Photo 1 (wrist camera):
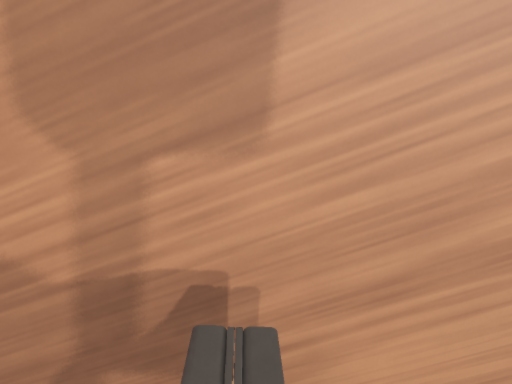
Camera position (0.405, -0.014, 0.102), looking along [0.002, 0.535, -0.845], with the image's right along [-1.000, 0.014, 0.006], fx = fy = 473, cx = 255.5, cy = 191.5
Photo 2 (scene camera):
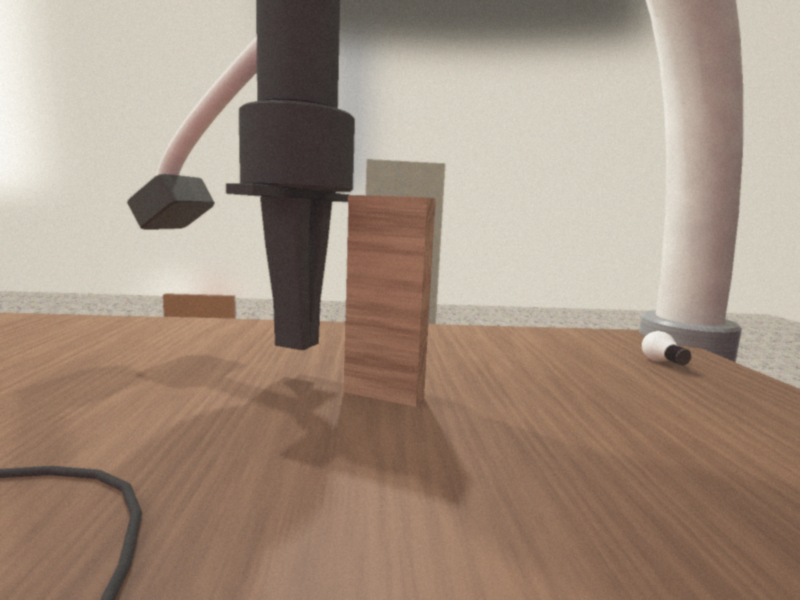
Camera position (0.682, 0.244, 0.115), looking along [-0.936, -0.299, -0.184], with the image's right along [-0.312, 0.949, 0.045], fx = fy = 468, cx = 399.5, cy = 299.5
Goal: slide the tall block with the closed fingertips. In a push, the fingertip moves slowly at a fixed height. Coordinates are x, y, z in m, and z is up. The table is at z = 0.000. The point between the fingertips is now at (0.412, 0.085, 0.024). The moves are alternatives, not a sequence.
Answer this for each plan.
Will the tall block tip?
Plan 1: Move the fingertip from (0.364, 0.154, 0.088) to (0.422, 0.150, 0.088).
Yes.
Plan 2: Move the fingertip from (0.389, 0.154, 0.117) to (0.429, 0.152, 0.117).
Yes.
